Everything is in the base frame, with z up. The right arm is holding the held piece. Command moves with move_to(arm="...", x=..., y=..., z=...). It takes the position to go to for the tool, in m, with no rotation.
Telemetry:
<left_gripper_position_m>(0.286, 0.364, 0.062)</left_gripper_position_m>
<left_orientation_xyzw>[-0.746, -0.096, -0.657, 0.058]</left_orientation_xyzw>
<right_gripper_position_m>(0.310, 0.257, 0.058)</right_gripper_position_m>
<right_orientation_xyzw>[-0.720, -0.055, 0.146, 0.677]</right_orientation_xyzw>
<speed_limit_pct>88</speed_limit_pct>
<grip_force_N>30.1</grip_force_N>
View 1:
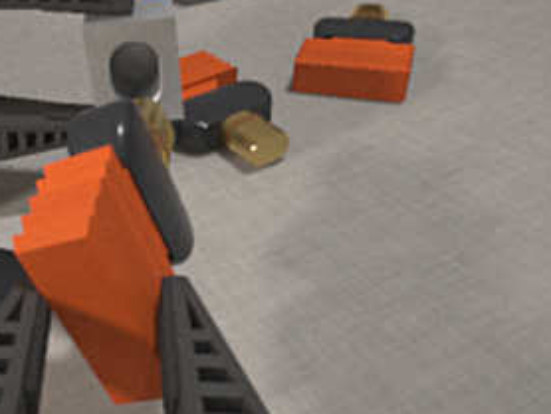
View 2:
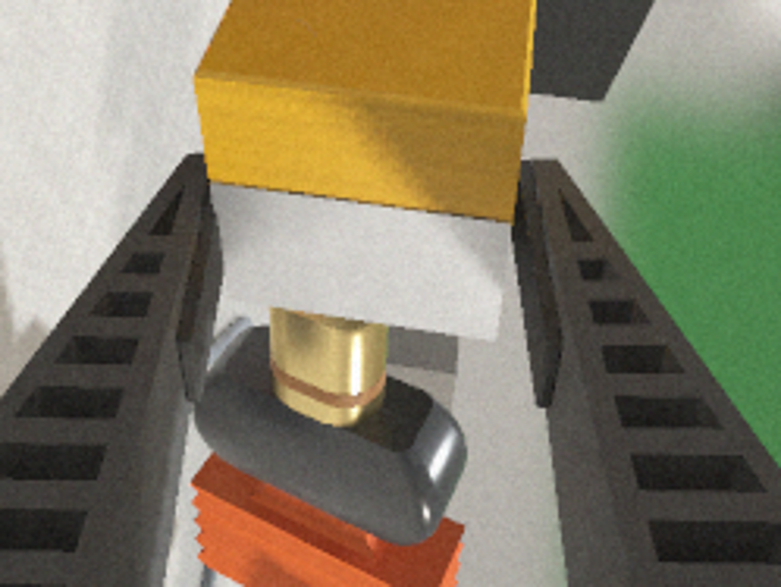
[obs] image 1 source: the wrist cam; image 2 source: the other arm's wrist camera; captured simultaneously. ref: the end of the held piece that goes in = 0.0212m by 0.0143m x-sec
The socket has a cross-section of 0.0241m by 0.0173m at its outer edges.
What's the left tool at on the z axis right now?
0.062
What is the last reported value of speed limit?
88%
